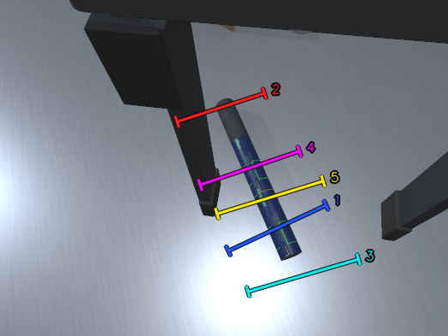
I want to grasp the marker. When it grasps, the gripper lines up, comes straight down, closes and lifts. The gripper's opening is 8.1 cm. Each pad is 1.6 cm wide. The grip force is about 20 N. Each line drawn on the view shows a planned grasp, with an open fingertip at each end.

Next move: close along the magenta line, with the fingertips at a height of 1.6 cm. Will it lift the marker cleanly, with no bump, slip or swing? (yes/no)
no
